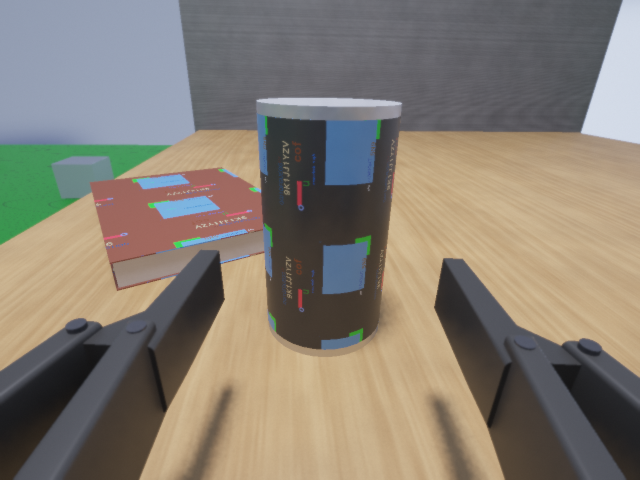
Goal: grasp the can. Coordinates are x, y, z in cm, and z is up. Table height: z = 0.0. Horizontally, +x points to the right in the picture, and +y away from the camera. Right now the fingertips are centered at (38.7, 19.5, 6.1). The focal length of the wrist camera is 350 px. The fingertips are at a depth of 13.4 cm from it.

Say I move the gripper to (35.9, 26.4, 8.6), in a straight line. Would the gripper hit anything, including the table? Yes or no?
Yes

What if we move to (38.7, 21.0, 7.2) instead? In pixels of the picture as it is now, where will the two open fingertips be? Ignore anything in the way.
(229, 234) and (430, 241)

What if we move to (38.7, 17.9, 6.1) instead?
(211, 298) and (451, 307)

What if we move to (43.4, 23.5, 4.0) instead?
(337, 273) and (499, 279)

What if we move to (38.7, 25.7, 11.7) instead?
(243, 109) and (416, 113)

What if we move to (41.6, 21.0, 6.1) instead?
(300, 259) and (497, 265)

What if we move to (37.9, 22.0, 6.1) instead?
(218, 247) and (403, 254)

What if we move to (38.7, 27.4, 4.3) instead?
(258, 235) and (393, 240)

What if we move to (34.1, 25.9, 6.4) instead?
(167, 211) and (318, 216)
